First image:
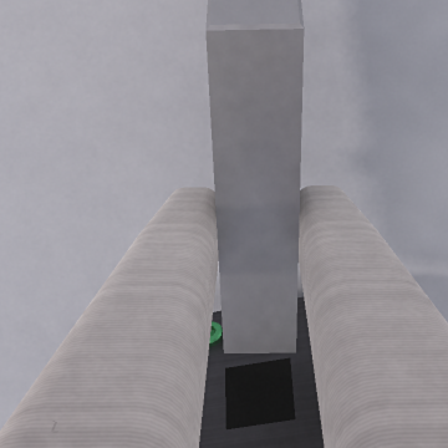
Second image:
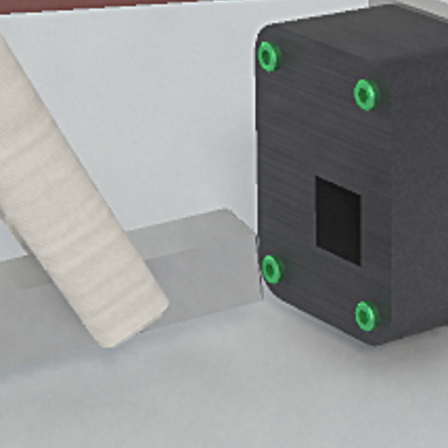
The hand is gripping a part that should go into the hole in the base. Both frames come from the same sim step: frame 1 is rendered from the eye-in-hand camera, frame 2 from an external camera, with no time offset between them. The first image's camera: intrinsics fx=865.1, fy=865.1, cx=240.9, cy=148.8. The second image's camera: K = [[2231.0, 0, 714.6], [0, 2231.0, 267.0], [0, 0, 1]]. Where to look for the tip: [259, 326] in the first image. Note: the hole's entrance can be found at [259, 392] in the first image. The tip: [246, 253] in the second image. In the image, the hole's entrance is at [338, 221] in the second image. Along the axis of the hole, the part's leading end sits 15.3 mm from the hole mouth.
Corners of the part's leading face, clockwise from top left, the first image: [228, 303], [290, 302], [292, 352], [227, 353]
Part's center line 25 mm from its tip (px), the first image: [257, 219]
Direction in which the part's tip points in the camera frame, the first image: [0.02, 0.78, 0.62]
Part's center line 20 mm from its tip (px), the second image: [127, 283]
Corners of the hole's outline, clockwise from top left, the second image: [315, 175], [360, 195], [361, 267], [315, 245]
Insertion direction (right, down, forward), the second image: [0.70, -0.22, 0.68]
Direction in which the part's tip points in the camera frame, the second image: [0.84, -0.24, 0.49]
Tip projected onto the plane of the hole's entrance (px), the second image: [324, 233]
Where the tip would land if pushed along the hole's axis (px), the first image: [277, 373]

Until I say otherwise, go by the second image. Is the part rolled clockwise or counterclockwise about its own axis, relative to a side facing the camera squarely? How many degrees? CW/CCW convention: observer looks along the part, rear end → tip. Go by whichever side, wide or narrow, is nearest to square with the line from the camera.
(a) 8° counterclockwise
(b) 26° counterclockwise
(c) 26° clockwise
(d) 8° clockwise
c

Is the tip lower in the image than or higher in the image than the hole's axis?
Lower

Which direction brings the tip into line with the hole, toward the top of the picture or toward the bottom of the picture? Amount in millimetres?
1.5 mm up

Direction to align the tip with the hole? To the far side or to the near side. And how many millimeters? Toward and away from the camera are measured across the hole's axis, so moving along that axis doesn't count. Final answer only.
4.7 mm to the near side

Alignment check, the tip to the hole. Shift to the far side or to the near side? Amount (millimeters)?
4.7 mm to the near side

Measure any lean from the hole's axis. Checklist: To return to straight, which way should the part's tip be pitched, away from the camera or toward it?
The tip should be pitched 13° away from the camera.

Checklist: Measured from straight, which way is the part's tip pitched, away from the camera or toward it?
The tip is pitched 13° toward the camera.

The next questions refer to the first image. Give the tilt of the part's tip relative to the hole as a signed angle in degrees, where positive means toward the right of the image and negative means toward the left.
-13°

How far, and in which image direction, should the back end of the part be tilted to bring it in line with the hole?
13° to the left
